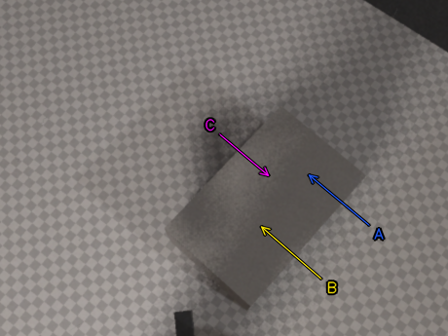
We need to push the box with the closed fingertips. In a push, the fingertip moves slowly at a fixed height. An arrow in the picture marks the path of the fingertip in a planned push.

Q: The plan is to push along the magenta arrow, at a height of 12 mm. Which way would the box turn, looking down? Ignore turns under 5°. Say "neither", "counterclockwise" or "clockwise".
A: clockwise
